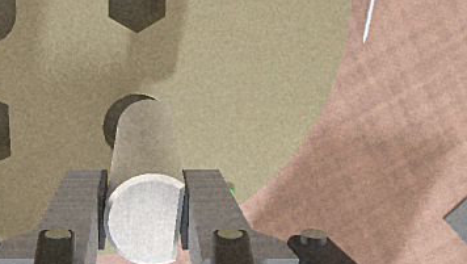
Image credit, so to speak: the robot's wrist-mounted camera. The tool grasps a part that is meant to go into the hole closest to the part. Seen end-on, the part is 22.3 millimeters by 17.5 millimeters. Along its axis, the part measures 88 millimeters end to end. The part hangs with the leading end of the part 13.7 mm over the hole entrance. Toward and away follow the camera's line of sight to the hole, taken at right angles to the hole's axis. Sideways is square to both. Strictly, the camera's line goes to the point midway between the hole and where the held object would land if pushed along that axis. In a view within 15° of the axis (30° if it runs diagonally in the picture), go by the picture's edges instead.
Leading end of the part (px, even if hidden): (148, 129)
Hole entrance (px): (137, 127)
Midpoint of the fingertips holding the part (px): (143, 195)
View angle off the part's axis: 14°
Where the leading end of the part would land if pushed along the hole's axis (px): (144, 120)
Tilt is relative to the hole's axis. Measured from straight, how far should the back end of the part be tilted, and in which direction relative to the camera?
3°, away from the camera
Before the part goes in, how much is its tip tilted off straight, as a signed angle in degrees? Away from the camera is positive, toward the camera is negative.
+3°
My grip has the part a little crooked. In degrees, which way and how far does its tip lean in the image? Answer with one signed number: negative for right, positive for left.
-5°
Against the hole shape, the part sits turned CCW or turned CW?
CW
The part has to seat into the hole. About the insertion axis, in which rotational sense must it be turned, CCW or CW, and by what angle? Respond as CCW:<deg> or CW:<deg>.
CCW:6
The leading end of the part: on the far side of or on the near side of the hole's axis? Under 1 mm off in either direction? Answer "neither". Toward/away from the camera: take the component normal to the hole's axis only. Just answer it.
Near side
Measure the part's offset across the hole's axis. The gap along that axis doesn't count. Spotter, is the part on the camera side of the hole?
Yes
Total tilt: 6°
